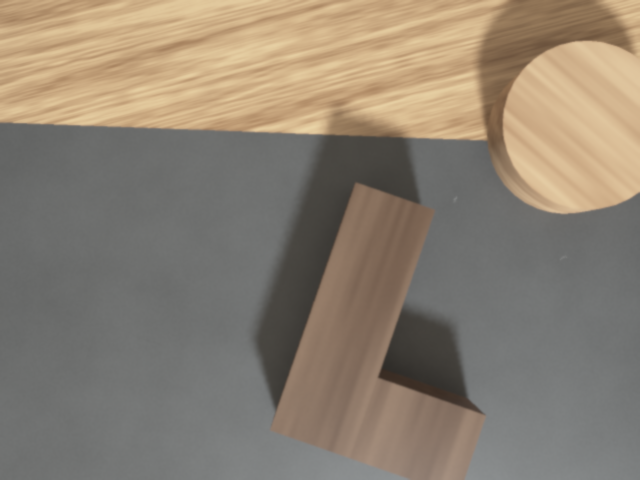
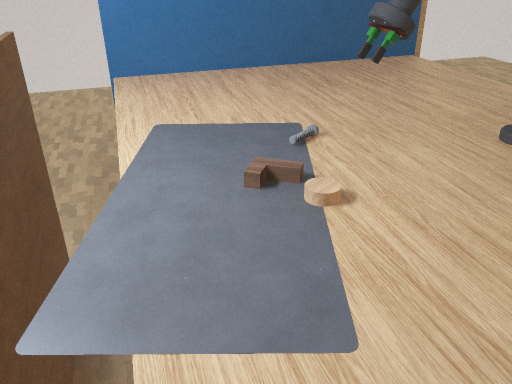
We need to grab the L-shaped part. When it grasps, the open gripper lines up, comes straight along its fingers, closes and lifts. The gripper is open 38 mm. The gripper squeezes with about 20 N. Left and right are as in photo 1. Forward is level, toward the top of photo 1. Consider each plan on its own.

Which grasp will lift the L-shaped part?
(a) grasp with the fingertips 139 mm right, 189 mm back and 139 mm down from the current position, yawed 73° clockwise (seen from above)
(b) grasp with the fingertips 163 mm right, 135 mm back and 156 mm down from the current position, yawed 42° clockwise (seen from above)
(b)
